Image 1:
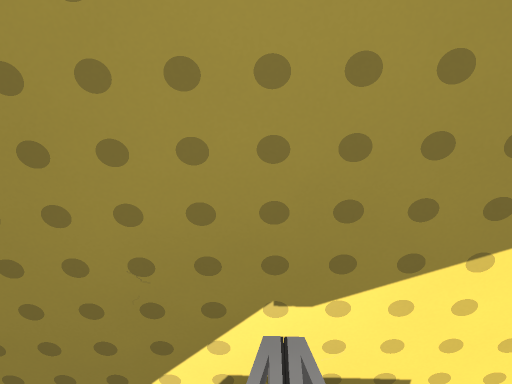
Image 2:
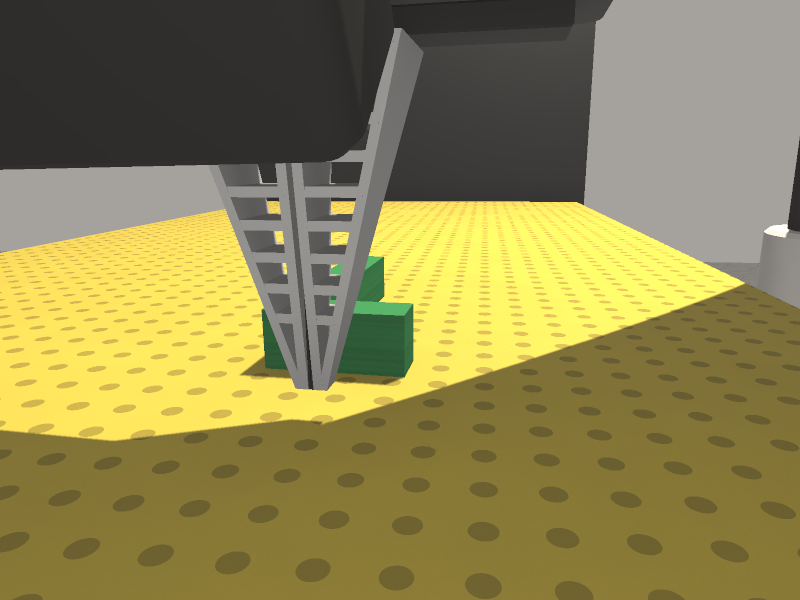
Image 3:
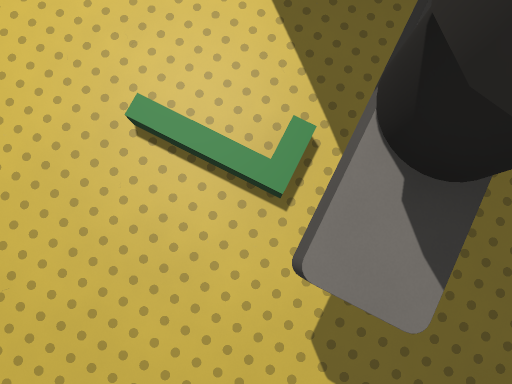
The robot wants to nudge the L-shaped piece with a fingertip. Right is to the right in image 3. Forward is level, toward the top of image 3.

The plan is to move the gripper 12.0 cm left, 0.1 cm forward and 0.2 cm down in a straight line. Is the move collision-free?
No
